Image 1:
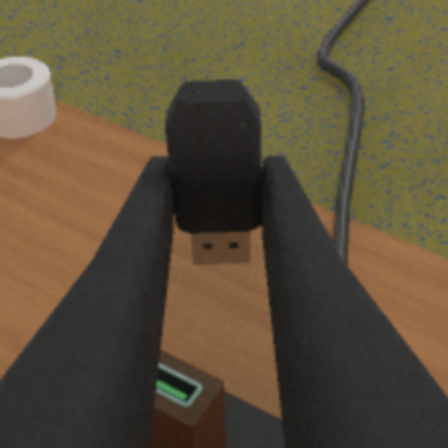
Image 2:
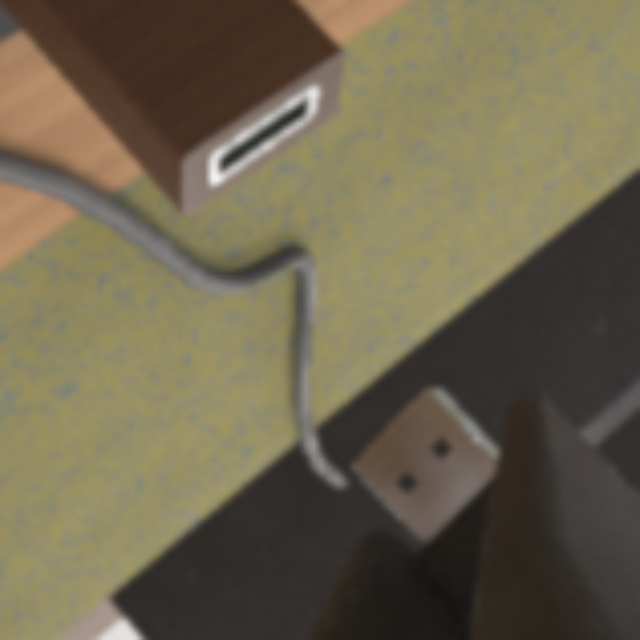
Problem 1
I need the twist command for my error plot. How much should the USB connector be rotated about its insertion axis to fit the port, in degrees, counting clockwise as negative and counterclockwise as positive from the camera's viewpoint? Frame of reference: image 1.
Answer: -31°
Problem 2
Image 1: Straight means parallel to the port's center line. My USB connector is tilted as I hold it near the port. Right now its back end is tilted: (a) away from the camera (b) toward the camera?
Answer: b
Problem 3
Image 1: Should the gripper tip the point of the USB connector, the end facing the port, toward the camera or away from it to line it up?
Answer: Toward the camera
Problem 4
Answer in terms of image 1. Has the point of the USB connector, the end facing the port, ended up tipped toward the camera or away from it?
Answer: Away from it
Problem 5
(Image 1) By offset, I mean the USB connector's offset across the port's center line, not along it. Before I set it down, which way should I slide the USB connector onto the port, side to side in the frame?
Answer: Left
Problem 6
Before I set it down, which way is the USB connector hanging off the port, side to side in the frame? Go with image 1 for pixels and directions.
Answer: Right
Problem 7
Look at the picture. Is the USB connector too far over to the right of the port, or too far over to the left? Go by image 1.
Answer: right
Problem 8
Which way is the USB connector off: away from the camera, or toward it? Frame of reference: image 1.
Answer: away
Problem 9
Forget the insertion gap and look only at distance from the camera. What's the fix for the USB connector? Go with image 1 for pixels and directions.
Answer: Move it toward the camera.
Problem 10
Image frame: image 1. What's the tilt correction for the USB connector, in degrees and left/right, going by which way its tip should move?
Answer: 2° left
